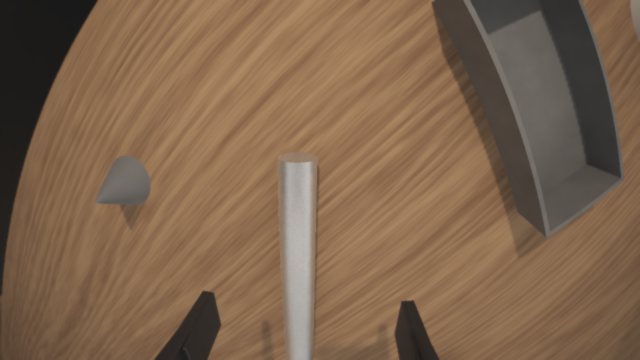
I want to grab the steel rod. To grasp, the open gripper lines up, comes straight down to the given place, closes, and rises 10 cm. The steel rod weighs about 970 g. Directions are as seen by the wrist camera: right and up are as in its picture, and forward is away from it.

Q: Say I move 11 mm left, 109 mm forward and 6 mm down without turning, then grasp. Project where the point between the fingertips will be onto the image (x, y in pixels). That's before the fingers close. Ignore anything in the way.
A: (298, 268)

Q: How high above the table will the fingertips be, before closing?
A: 12 mm

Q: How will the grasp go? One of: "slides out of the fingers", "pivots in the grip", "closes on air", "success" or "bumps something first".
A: success

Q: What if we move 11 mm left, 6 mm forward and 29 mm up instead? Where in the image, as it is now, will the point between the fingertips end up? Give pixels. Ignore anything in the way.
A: (282, 257)

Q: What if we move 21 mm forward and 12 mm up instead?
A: (307, 281)

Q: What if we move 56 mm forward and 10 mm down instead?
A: (309, 294)
